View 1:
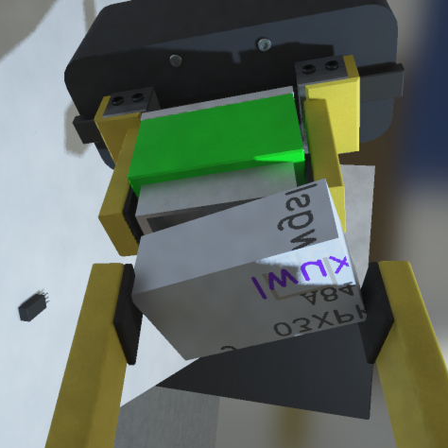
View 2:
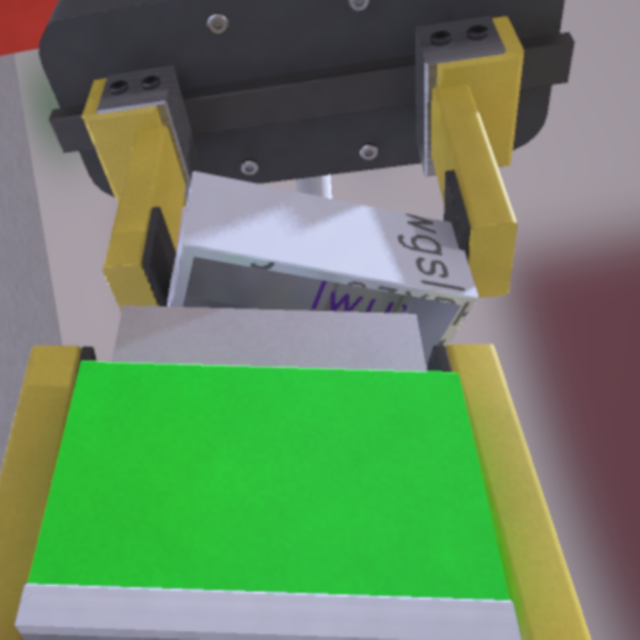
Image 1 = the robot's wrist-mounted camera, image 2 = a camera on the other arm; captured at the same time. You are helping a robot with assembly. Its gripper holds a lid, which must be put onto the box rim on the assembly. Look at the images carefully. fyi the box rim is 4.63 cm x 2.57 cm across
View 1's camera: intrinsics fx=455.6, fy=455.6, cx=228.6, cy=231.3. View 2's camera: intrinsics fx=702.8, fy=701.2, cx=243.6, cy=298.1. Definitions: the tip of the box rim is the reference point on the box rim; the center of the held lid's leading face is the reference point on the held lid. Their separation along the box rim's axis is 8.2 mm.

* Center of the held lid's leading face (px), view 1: (249, 247)
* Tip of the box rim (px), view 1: (223, 235)
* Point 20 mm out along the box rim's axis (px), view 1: (223, 289)
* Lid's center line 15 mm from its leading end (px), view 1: (250, 288)
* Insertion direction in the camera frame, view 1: [0.00, -0.72, 0.69]
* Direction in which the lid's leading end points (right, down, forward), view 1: [0.02, -0.68, 0.73]
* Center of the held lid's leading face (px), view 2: (309, 333)
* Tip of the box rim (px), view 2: (266, 360)
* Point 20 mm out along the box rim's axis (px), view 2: (267, 277)
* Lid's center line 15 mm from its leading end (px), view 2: (306, 278)
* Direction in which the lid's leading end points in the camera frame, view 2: [-0.03, 0.69, -0.73]
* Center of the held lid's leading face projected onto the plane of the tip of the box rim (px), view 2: (311, 369)
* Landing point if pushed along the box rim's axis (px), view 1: (248, 226)
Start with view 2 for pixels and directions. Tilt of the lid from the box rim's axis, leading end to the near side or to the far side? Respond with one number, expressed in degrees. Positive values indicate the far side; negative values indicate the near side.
-3
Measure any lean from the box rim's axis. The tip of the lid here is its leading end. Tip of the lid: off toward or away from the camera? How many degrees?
Toward, 3°
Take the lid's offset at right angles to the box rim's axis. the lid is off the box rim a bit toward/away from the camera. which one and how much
away, 3 mm
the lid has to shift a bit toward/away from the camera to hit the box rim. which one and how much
toward, 3 mm
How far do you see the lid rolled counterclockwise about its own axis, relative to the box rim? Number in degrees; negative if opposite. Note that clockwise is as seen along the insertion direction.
12
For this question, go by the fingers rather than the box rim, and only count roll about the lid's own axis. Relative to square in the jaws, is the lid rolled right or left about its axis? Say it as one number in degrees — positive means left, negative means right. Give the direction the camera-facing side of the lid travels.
-23
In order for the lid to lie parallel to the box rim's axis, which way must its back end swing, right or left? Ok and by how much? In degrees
0°
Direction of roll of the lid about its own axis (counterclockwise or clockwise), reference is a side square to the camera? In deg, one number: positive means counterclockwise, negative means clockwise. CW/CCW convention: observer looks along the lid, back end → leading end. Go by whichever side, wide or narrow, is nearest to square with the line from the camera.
18
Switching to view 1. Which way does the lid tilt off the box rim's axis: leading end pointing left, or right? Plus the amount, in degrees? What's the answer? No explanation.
1° right
